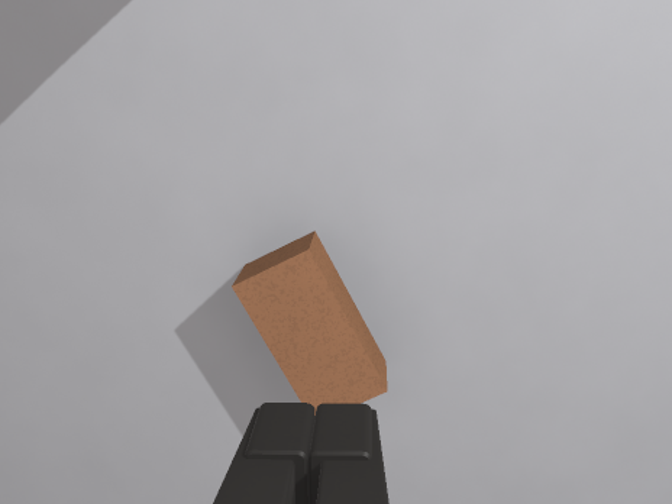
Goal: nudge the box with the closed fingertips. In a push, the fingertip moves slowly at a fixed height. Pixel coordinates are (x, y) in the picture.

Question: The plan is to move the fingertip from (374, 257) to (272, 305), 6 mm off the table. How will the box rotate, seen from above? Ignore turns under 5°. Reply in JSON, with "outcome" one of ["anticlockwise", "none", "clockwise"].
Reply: {"outcome": "anticlockwise"}

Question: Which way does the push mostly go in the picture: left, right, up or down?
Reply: left
